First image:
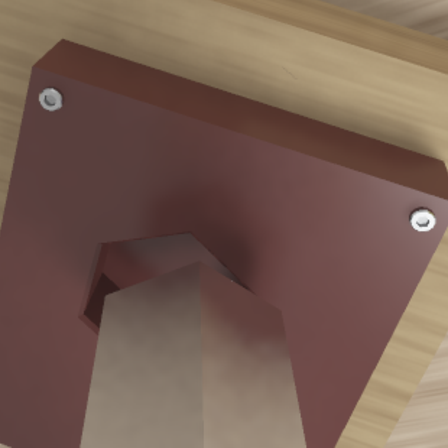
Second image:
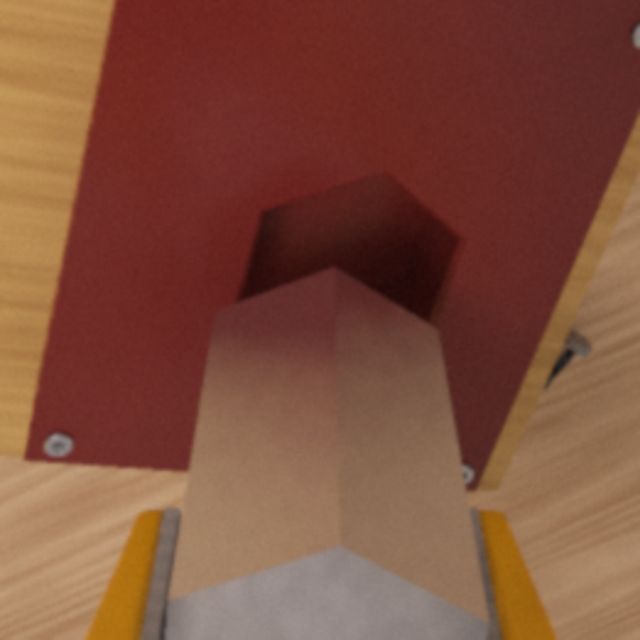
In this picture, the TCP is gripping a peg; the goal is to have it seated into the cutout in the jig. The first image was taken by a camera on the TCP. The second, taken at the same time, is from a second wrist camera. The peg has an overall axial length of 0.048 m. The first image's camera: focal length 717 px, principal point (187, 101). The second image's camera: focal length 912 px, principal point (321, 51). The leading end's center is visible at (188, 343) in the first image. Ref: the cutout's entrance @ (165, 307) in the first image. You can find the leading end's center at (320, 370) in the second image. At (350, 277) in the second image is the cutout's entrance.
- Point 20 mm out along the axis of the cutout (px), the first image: (146, 370)
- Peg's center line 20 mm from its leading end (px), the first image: (188, 421)
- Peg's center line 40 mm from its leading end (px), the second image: (320, 605)
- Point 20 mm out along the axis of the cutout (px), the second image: (374, 355)
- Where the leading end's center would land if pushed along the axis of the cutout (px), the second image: (305, 305)
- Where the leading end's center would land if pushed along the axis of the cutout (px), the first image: (200, 293)
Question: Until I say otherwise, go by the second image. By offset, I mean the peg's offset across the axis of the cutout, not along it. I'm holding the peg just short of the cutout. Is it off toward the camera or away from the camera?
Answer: It's off away from the camera.
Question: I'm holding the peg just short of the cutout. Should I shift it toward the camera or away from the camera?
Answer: I should shift it toward the camera.
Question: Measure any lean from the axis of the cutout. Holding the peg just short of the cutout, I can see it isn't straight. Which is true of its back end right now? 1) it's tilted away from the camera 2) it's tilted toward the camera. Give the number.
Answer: 2
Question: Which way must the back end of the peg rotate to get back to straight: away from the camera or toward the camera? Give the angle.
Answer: Away from the camera, 2°
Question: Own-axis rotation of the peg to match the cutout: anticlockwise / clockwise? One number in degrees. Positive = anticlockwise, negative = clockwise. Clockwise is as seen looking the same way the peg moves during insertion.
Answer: -9
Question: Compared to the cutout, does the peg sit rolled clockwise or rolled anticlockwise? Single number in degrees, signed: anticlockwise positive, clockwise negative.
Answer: +9
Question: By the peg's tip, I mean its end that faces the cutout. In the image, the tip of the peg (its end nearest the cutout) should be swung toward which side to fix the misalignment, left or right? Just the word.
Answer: left
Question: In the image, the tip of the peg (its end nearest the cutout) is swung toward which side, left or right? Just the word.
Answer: right
